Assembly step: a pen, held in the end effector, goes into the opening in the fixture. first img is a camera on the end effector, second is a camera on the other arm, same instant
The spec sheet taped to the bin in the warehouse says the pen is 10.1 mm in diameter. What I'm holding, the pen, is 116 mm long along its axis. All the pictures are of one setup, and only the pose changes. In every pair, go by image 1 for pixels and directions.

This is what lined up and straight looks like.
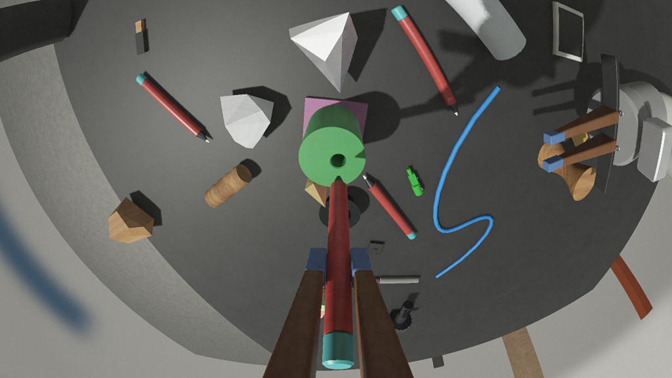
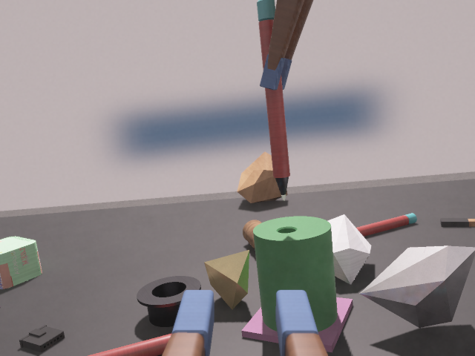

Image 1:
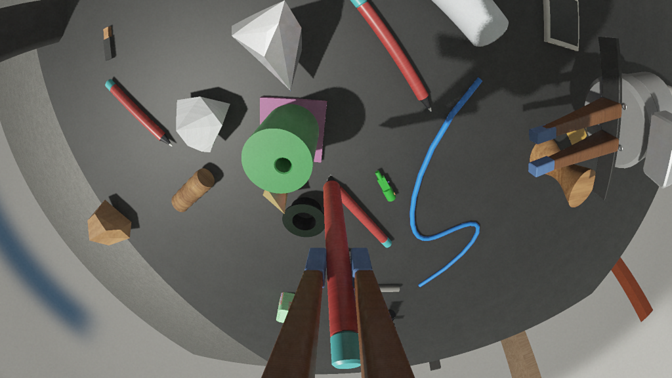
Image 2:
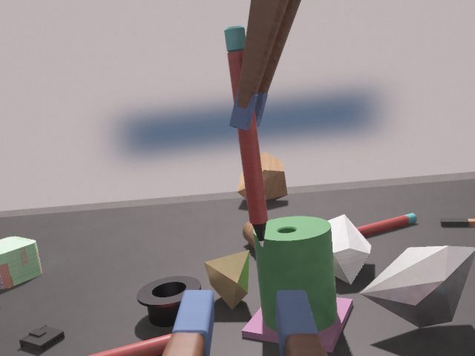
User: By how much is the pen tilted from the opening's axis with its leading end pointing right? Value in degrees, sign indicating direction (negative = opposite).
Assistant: -4
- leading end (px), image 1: (330, 174)
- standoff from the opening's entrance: 0.7 mm

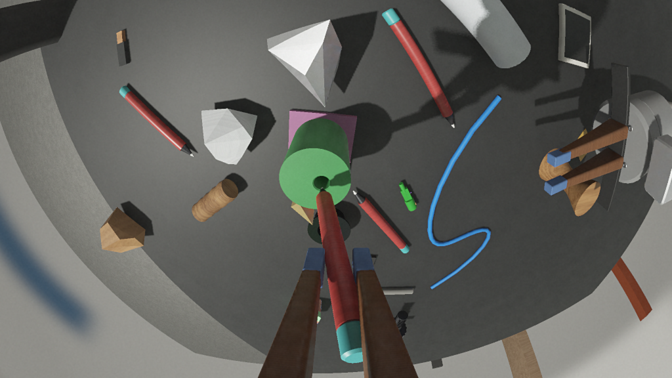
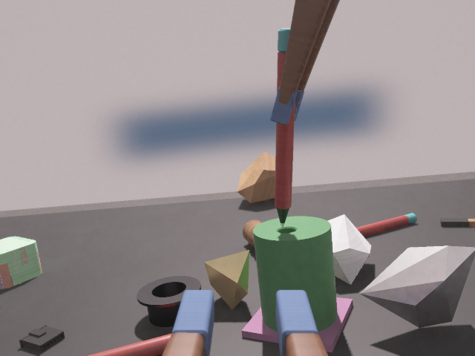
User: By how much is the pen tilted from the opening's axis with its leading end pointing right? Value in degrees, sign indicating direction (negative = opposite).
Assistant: -7
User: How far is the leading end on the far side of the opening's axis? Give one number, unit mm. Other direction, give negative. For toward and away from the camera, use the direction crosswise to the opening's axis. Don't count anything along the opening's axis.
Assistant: +2.6
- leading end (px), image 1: (321, 187)
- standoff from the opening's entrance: 1.4 mm

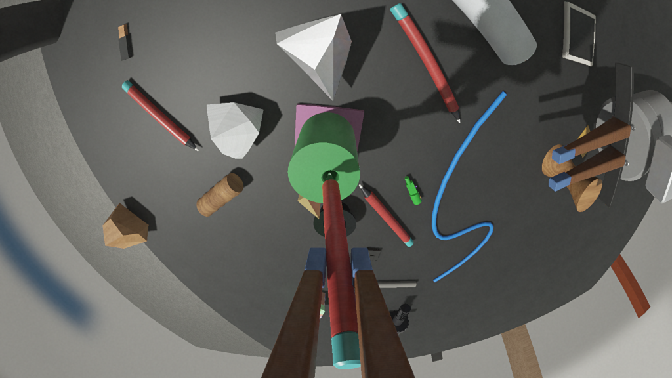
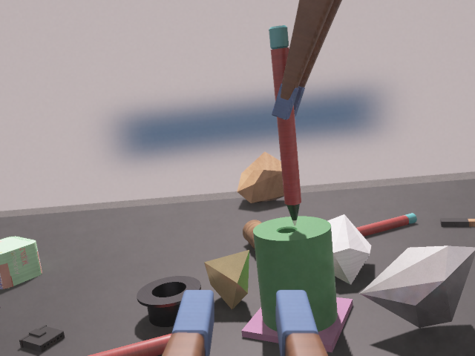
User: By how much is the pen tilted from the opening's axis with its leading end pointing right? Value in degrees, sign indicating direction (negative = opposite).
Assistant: -5
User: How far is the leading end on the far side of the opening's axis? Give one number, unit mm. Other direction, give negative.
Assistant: -5.2
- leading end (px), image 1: (329, 173)
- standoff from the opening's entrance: 2.6 mm
